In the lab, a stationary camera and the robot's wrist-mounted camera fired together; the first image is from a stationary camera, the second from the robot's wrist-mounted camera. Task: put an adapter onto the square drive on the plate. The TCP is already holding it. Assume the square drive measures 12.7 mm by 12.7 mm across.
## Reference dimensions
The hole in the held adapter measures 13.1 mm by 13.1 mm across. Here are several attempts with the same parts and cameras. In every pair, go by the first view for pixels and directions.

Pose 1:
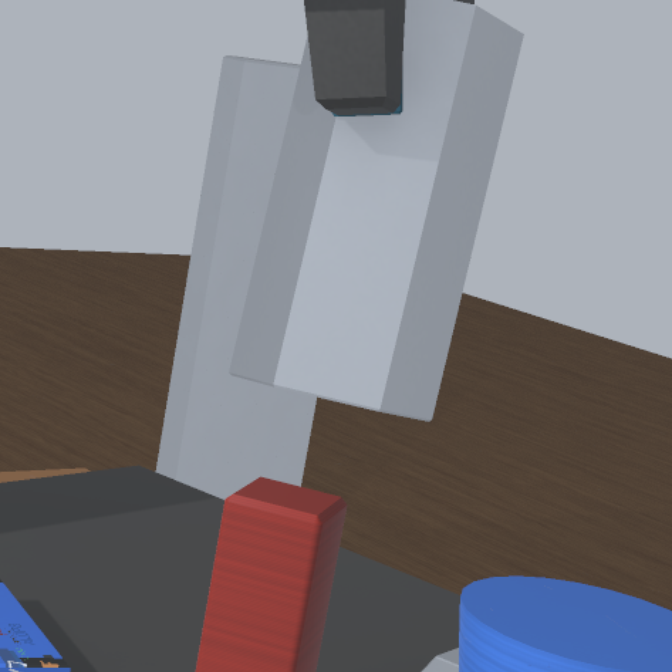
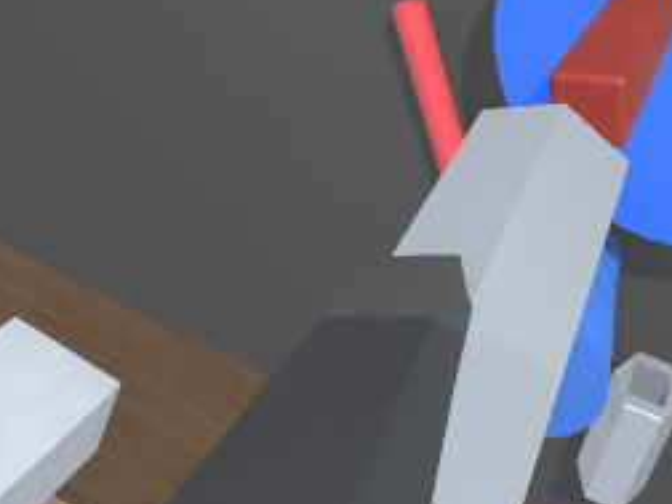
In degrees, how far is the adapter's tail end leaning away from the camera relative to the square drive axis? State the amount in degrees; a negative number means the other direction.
11
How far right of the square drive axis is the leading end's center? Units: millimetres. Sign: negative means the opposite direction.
3
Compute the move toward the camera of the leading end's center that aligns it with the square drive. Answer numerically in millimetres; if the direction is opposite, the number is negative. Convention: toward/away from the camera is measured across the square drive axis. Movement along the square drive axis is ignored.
2
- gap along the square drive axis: 13 mm

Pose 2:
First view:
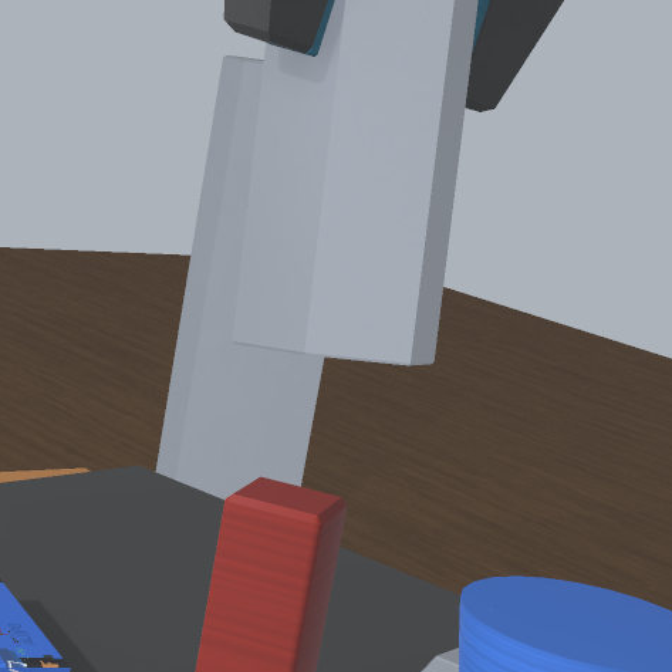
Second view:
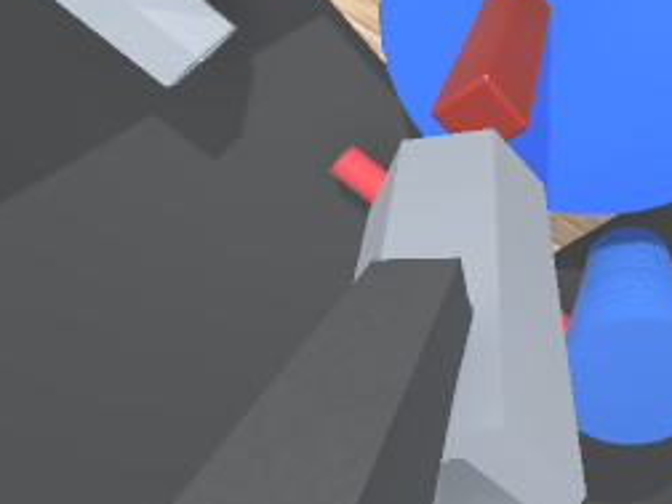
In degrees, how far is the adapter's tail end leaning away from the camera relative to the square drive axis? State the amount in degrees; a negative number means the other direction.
8
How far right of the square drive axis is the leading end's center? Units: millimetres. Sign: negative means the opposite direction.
2
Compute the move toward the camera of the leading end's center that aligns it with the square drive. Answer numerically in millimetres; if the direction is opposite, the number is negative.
2
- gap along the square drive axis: 18 mm

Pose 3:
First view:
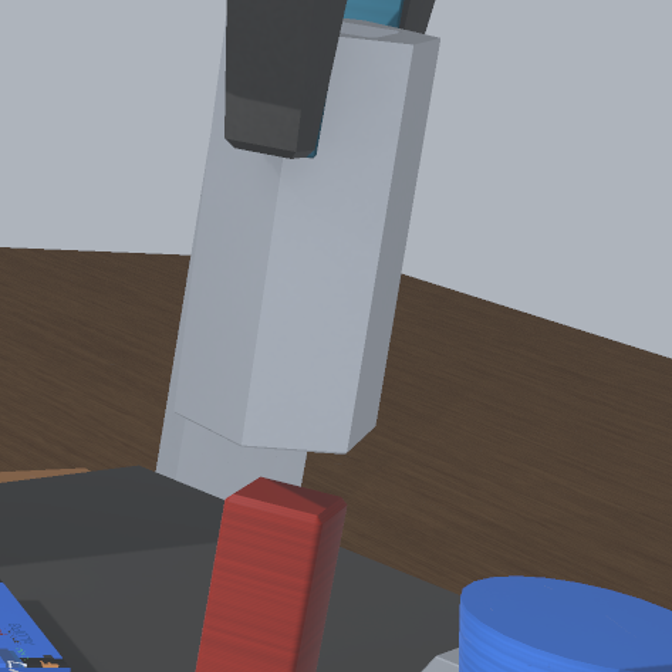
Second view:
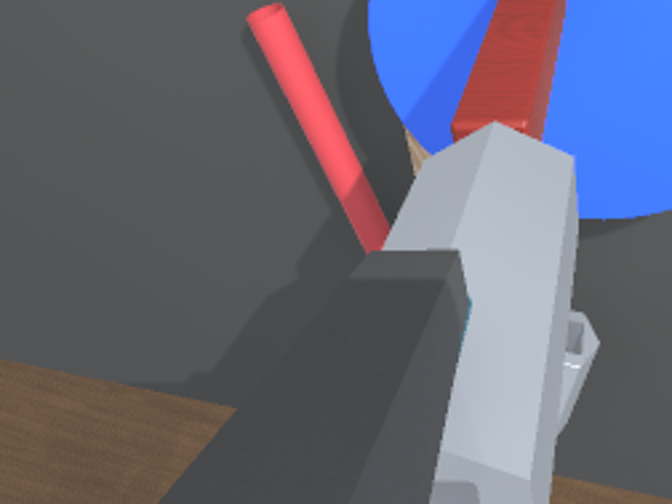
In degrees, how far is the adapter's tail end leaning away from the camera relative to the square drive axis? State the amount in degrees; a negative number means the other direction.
-5
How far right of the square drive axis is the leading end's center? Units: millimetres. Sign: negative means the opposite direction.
-3
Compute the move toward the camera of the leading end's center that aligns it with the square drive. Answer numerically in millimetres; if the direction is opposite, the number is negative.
1
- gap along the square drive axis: 9 mm

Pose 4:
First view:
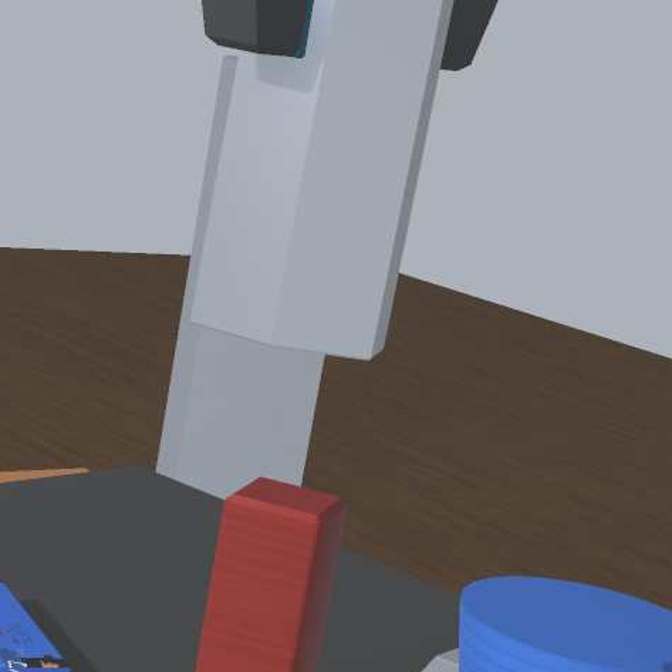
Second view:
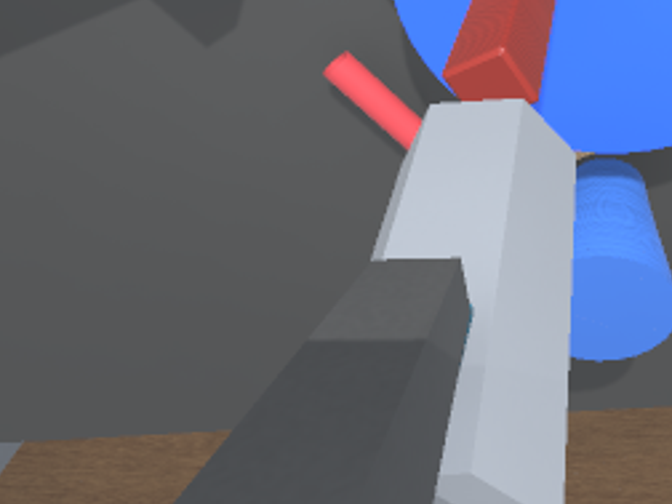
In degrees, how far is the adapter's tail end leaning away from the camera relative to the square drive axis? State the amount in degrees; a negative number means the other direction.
4
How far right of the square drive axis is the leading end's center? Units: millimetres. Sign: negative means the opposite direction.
-3
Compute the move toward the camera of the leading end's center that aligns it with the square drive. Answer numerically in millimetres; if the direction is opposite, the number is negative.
1
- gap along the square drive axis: 19 mm

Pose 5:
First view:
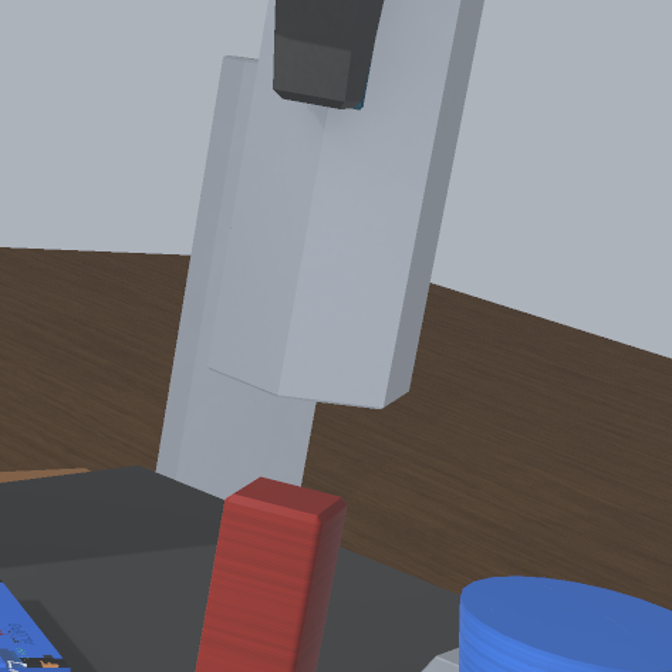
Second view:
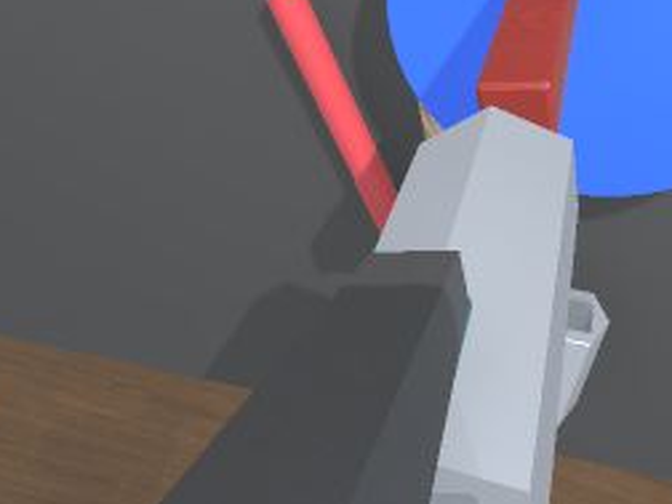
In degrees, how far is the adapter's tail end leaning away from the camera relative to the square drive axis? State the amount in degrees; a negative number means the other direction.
0
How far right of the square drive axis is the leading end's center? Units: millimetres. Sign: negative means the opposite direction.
0
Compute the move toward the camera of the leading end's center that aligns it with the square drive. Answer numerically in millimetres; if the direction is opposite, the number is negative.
0
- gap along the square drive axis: 15 mm
